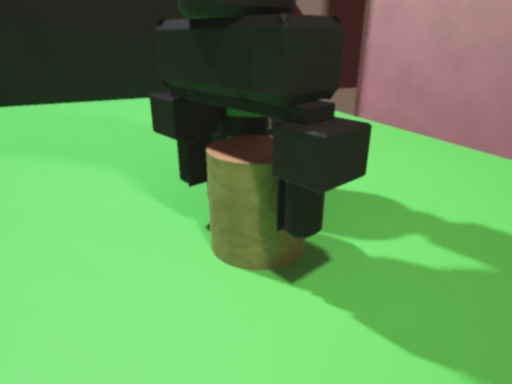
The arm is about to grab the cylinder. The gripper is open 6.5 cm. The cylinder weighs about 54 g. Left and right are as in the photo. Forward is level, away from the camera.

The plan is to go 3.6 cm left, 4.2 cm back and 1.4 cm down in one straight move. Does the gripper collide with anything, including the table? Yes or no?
No
